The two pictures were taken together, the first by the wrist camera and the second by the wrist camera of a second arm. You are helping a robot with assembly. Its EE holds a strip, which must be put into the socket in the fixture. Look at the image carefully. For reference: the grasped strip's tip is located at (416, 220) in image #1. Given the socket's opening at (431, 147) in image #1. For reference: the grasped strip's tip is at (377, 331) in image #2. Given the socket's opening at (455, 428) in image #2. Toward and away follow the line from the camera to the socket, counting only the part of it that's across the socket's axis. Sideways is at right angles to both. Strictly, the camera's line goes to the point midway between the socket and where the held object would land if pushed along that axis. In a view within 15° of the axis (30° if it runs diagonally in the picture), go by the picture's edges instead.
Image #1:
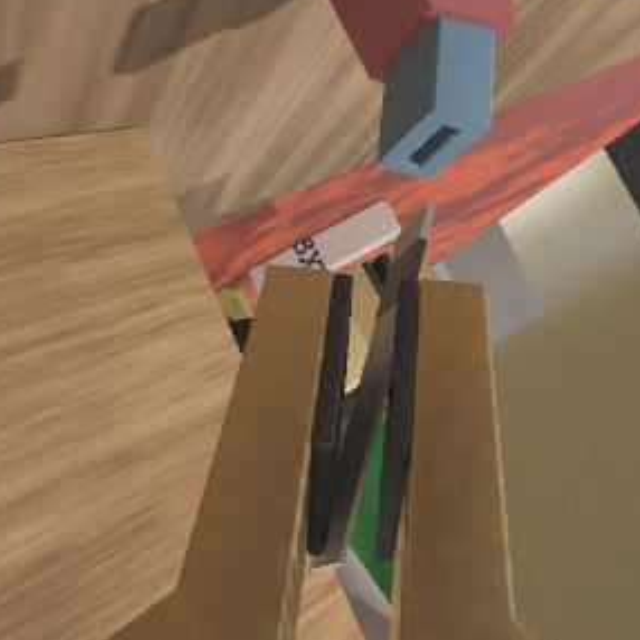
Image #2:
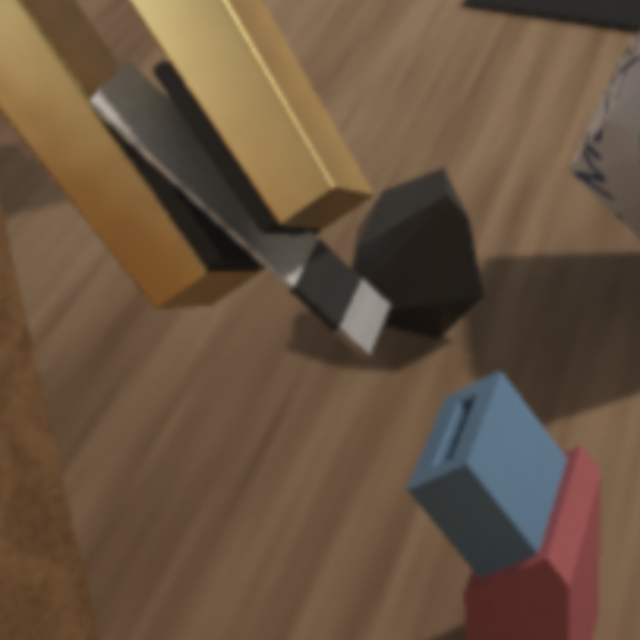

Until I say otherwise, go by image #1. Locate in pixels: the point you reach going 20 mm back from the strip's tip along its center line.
(368, 403)

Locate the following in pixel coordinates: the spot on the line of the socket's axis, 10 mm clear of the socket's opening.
(425, 227)

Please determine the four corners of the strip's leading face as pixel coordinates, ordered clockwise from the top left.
(428, 202), (436, 205), (404, 238), (397, 235)

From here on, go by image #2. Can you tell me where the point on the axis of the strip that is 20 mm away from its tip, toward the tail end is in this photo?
(228, 193)

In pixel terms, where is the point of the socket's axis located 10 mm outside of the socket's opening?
(397, 355)

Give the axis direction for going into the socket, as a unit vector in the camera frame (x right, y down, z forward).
[0.52, 0.71, 0.48]

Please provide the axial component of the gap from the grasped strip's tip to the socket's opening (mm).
11.5

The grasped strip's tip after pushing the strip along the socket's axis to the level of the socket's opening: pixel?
(442, 414)

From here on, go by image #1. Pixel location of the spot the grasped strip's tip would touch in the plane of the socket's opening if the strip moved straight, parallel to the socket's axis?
(423, 125)

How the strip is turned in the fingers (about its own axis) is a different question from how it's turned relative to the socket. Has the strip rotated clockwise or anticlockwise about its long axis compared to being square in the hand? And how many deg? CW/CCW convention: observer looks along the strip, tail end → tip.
15.0° clockwise

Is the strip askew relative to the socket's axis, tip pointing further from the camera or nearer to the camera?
further

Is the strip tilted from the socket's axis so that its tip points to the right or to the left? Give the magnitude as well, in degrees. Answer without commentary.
9.5° right

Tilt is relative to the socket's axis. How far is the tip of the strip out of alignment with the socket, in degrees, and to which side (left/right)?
9.5 degrees, right

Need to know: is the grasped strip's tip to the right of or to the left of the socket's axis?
left

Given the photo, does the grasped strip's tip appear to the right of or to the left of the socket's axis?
left

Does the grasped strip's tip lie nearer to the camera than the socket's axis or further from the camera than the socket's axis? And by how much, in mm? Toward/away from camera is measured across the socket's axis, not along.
5.7 mm nearer

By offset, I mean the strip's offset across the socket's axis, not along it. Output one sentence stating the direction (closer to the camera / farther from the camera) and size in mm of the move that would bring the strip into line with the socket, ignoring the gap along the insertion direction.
Move it 5.7 mm farther from the camera.

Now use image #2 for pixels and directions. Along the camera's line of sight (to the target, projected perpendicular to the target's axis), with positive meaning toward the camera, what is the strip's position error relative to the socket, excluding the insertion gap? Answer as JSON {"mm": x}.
{"mm": -5.8}

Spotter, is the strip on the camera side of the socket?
No
